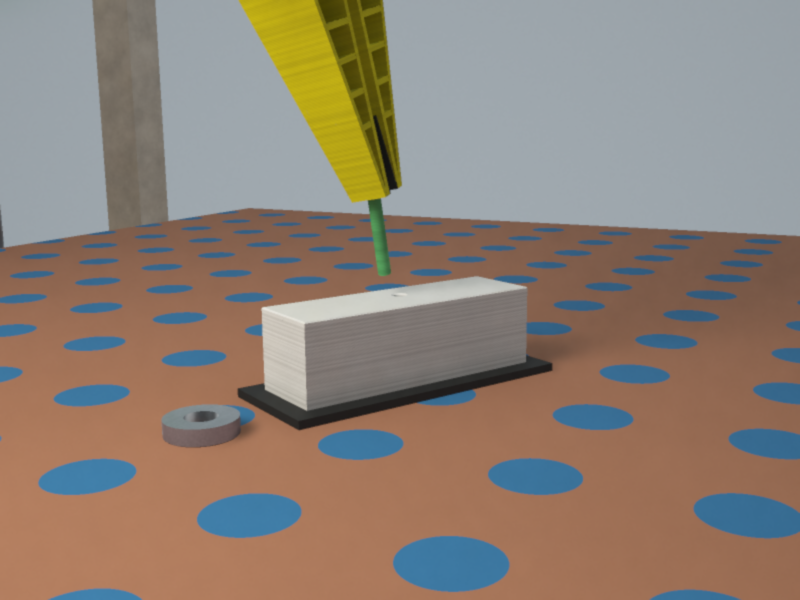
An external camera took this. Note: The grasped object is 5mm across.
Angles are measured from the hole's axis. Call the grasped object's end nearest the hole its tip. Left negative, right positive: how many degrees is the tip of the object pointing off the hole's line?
7°
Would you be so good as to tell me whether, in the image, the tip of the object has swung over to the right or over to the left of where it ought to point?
It has swung 7° over to the right.
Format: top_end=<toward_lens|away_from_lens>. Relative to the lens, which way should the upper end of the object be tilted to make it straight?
top_end=away_from_lens
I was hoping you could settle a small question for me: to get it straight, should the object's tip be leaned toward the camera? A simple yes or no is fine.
Yes
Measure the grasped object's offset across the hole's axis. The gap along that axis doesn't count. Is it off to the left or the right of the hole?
left
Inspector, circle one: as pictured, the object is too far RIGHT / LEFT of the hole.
Left
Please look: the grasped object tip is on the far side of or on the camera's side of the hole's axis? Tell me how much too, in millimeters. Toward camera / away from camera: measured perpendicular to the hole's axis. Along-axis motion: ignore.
Far side, 1 mm
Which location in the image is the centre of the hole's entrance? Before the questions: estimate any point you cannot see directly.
(399, 294)
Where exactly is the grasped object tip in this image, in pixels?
(384, 273)
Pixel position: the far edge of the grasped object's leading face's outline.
(384, 270)
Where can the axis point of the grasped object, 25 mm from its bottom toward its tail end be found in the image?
(376, 211)
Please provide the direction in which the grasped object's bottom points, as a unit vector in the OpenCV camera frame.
[0.12, 0.91, 0.41]
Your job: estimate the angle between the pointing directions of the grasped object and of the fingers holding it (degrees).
10 degrees
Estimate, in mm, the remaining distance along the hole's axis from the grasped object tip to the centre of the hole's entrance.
8 mm
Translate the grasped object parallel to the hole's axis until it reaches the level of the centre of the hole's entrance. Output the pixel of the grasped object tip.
(385, 294)
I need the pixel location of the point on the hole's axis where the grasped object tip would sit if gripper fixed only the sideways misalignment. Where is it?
(399, 273)
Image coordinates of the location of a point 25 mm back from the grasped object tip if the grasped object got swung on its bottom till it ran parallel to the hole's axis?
(383, 208)
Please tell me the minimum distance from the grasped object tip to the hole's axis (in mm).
6 mm
